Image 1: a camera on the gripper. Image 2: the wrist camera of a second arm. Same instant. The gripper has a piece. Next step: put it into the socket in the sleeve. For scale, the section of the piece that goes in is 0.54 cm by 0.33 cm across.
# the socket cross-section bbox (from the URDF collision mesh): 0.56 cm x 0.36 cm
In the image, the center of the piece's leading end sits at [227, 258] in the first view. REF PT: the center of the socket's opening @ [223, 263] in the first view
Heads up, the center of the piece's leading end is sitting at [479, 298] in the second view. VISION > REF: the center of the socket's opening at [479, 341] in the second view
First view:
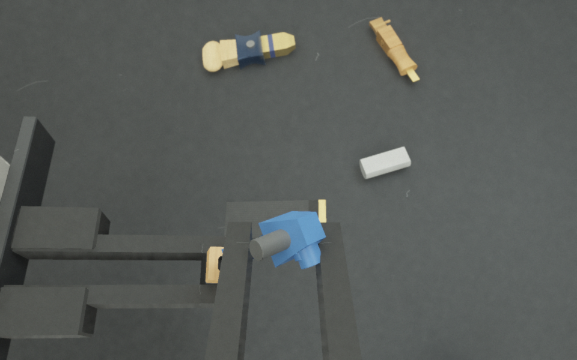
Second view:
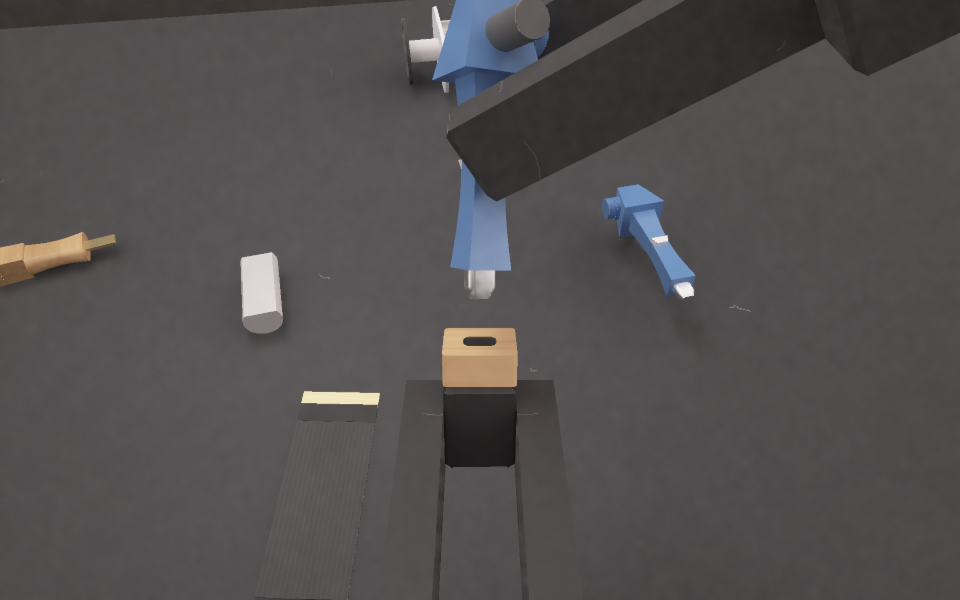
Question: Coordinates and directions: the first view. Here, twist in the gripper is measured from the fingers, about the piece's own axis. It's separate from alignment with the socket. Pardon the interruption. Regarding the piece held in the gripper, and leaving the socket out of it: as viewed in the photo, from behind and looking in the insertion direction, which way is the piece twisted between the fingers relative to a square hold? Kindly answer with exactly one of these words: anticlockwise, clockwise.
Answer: anticlockwise
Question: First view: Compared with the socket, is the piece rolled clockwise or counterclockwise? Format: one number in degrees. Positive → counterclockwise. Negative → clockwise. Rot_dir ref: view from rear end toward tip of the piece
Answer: 26
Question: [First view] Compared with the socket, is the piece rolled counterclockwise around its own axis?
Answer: yes
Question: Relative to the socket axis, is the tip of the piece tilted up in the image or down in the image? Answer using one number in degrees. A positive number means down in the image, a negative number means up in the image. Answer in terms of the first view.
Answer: -1
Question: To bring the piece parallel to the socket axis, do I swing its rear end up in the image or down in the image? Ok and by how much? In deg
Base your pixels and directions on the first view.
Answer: up, 1°
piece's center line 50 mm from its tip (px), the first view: [310, 228]
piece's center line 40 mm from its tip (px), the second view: [486, 58]
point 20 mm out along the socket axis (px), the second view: [479, 233]
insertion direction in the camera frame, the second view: [0.00, 0.92, 0.40]
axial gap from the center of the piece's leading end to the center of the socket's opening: 8 mm
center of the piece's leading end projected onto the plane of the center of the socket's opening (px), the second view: [479, 341]
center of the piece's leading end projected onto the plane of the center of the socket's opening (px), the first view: [223, 263]
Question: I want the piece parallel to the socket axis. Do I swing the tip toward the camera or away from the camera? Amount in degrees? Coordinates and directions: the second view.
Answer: away, 16°
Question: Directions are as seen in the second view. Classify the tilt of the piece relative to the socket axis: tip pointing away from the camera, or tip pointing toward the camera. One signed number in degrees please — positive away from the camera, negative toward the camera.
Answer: -16
